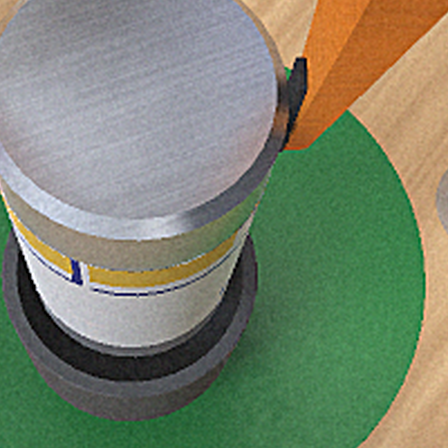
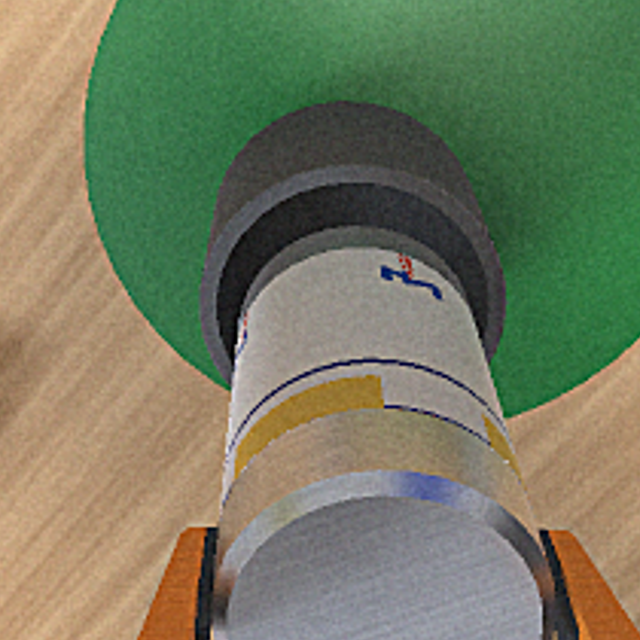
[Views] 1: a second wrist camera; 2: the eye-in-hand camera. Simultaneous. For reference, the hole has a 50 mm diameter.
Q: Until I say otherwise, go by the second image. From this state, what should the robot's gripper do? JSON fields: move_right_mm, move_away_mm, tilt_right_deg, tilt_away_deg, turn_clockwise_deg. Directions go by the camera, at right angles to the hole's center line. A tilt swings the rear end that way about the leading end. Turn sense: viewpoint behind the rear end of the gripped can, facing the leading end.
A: {"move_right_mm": -0.1, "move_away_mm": -0.6, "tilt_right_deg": 0, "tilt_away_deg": 0, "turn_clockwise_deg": 0}
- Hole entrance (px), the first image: (130, 269)
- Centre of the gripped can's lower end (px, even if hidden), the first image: (131, 263)
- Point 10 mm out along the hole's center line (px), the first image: (131, 255)
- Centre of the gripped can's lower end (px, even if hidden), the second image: (354, 327)
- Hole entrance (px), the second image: (352, 309)
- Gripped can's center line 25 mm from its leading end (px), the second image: (361, 401)
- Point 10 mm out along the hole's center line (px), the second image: (354, 335)
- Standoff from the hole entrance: 6 mm
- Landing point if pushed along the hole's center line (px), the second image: (353, 312)
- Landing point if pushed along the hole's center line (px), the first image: (131, 271)
